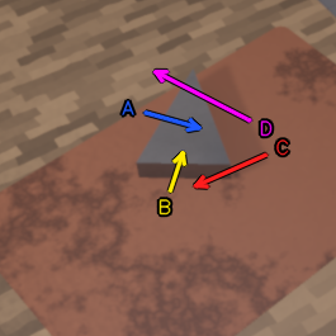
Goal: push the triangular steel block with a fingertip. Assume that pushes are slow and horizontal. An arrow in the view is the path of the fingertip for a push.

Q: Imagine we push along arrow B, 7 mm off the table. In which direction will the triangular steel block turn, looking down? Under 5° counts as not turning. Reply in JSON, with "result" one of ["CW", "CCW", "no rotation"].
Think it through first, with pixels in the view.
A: The push goes from (170, 191) to (182, 153).
In the view, it goes mostly up.
The center of mass is at (187, 137).
The push's line passes through the center of mass.
Pushing up, through the center of mass, slides it with almost no turn.
Answer: {"result": "no rotation"}
